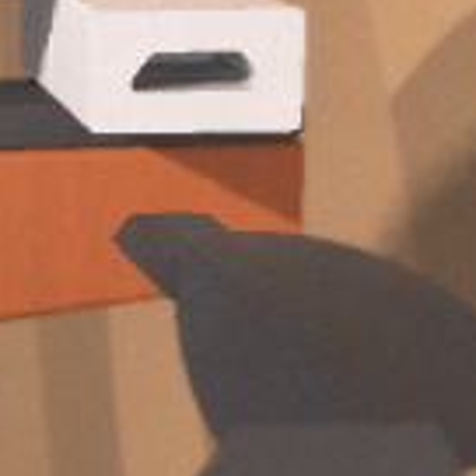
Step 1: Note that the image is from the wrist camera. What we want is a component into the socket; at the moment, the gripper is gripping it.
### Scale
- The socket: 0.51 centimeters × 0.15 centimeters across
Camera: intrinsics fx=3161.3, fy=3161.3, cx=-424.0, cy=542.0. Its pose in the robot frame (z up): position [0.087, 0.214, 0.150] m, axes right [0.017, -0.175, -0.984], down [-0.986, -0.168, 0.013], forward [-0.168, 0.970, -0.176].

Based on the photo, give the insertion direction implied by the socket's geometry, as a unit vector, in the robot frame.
[0.09, 0.98, -0.19]

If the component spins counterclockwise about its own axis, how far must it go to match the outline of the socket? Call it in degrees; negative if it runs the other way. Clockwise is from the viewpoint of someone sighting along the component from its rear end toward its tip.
0

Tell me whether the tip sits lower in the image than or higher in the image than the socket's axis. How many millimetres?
5.7 mm lower

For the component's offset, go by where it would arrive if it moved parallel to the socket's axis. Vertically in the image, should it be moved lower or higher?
Higher

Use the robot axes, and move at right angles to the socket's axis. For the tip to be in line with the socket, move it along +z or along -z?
-z

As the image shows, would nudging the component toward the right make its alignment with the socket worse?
No

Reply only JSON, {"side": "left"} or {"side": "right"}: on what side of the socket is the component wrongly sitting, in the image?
{"side": "left"}

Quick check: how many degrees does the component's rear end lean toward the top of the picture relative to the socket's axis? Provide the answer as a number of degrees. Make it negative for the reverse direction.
-1

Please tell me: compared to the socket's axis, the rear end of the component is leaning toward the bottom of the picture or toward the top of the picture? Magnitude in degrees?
1° down

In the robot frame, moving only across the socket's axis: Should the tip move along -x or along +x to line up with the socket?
+x

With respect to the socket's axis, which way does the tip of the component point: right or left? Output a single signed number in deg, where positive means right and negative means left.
-1

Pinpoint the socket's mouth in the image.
(196, 71)

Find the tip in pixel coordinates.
(161, 219)

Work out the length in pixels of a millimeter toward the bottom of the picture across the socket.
26.1

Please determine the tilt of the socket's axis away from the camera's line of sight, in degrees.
12

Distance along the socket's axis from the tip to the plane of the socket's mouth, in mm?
Unclear from nearly end-on: probably 0 to 6 mm. A side view would settle it.

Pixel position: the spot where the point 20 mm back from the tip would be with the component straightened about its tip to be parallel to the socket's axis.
(257, 313)

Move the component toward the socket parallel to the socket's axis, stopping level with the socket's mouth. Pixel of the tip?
(160, 218)
